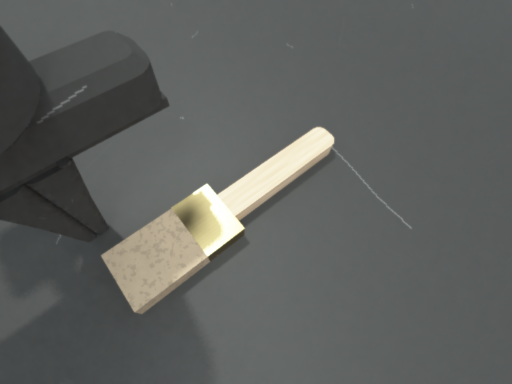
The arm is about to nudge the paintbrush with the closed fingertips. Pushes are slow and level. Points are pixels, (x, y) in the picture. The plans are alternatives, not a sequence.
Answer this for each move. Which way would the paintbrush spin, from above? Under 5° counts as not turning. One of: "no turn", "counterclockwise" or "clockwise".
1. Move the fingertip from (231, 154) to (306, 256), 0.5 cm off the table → clockwise
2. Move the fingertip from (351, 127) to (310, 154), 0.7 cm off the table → no turn
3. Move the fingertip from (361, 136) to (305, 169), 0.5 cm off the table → no turn
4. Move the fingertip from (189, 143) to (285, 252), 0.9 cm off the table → clockwise
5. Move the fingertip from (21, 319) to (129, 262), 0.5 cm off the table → no turn
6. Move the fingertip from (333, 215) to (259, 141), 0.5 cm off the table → counterclockwise
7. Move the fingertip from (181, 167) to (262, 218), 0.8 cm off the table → clockwise
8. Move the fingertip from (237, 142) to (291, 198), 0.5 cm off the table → clockwise
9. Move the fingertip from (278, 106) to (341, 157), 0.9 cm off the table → clockwise
